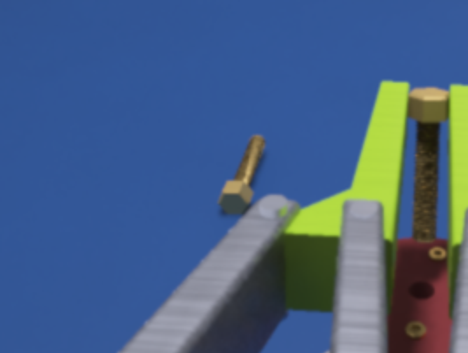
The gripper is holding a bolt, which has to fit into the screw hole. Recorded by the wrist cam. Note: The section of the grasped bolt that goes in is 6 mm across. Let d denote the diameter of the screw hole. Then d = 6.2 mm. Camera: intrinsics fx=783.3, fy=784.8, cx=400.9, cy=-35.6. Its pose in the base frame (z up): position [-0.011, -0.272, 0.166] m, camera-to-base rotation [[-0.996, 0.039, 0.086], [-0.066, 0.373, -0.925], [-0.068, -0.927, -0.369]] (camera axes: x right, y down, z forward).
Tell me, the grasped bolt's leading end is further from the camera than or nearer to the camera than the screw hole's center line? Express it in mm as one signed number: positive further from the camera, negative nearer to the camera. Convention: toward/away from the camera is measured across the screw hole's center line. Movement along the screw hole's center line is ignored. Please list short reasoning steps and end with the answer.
Tip at (424, 237), screw hole at (421, 290)
Gap along the axis ≈ 10.6 mm
Pushed straight in, it lands at (422, 276)
Its miss has a component of 14.2 px further from the camera
Scale that way ≈ 2.86 px/mm
Offset = 14.2 / 2.86 = 5.0 mm
Final answer: 5.0
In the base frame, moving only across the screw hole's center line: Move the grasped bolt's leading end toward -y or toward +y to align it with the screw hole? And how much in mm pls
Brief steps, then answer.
Move to the right ≈ 0.0 mm, along [-1.00, -0.01, -0.09]
Move further from the camera ≈ -5.0 mm, along [0.02, -1.00, -0.10]
y: 0.0 × -0.01 + -5.0 × -1.0 = 5.0 mm
Final answer: 5.0 mm +y
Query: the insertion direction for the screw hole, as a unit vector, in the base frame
[0.09, 0.10, -0.99]
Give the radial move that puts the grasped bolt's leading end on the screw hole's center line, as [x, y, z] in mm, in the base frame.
[-0.1, 4.9, 0.5]
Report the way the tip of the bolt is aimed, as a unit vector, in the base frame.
[0.08, 0.31, -0.95]
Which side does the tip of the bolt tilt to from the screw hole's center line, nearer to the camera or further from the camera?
Nearer
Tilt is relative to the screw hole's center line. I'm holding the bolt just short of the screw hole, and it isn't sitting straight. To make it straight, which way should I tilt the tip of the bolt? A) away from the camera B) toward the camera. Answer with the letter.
A
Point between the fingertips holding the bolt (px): (428, 113)
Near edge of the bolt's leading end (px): (423, 242)
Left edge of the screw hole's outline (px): (408, 289)
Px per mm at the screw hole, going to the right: 4.3
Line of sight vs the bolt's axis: 67°
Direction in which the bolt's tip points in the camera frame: [-0.04, 1.00, 0.07]
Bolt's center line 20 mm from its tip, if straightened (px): (427, 161)
